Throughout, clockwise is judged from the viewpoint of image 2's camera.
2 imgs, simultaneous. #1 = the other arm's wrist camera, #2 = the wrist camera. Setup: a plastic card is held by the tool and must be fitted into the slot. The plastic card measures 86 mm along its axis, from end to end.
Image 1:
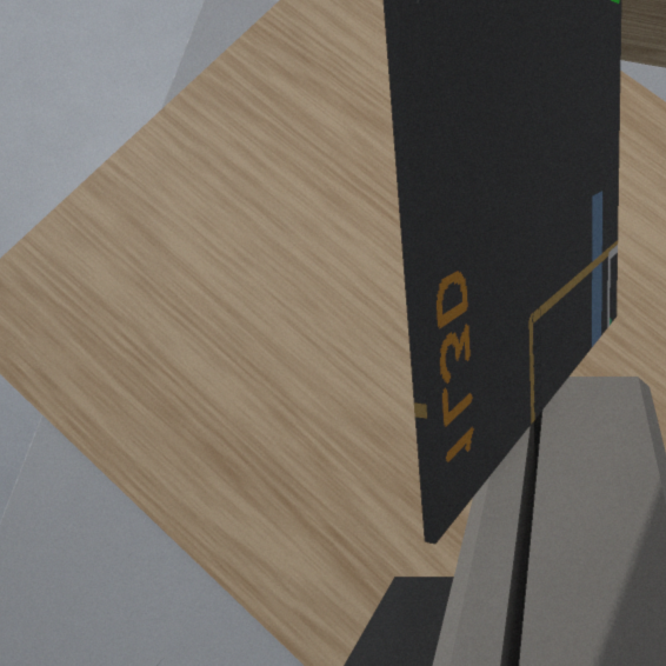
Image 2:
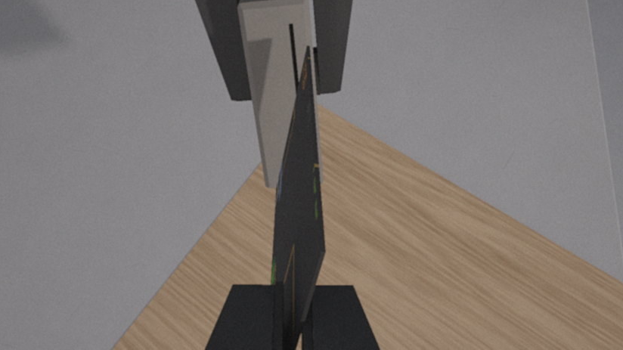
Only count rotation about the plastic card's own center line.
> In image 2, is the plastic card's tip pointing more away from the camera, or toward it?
away
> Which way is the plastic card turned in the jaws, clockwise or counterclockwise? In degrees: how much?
11 deg clockwise
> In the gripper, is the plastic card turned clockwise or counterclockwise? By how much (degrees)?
11 deg clockwise
